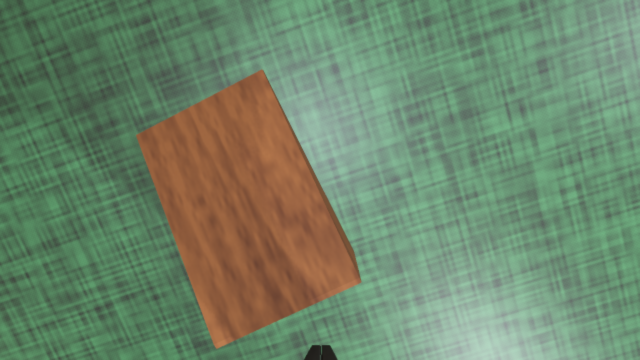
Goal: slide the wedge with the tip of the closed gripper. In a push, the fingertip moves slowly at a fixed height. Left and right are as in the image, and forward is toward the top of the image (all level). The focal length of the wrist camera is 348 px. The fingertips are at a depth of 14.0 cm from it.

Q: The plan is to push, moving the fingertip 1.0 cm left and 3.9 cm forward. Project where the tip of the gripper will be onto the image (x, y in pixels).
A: (295, 265)

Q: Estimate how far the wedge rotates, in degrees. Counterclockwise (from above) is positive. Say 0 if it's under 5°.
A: 9

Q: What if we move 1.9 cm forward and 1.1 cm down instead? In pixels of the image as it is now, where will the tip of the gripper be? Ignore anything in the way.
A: (321, 299)
